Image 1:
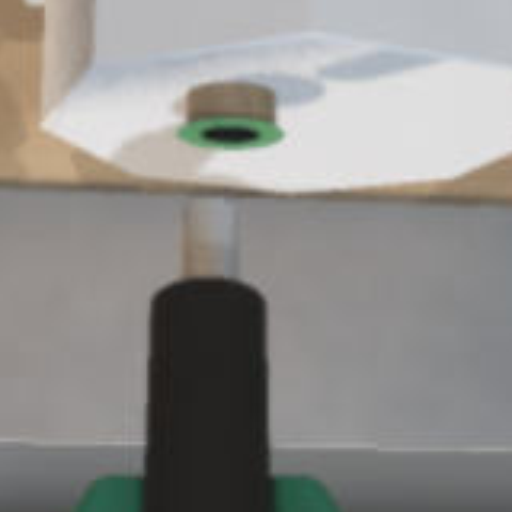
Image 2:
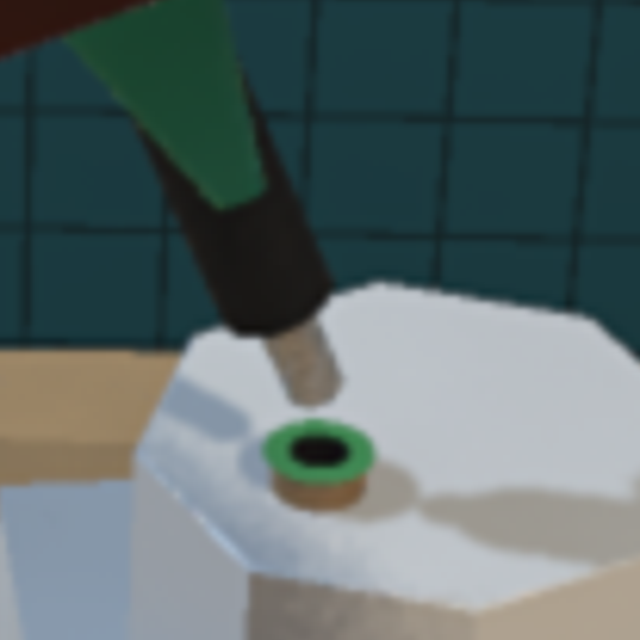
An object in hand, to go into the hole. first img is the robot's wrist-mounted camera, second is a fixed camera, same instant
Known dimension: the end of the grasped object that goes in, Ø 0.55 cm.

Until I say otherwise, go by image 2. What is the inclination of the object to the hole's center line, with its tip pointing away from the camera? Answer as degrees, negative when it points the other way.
3.0

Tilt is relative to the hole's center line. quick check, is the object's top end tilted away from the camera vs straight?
no

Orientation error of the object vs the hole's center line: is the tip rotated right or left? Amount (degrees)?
Right, 22.1°

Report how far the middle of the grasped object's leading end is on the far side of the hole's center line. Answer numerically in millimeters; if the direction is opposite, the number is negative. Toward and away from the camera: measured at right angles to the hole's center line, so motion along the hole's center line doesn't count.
-2.1

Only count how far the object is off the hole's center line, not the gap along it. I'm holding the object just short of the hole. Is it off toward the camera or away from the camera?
It's off toward the camera.
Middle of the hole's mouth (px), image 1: (230, 134)
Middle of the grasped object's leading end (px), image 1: (209, 209)
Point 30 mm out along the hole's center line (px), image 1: (226, 444)
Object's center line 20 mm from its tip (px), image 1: (207, 395)
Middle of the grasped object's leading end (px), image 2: (318, 395)
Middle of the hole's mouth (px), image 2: (319, 451)
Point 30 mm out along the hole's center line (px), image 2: (336, 174)
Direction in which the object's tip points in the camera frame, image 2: [0.36, 0.73, 0.58]
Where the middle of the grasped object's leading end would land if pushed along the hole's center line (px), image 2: (314, 463)
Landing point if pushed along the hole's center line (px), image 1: (210, 132)
